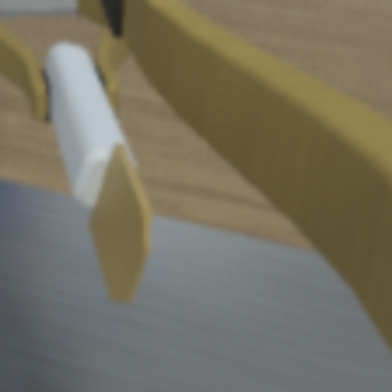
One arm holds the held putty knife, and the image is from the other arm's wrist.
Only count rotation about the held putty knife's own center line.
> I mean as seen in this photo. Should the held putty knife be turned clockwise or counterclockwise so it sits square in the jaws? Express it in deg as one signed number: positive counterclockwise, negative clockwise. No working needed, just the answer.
15.8

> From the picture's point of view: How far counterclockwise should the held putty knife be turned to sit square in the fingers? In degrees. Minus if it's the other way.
15.8

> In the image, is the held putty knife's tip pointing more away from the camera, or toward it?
Toward
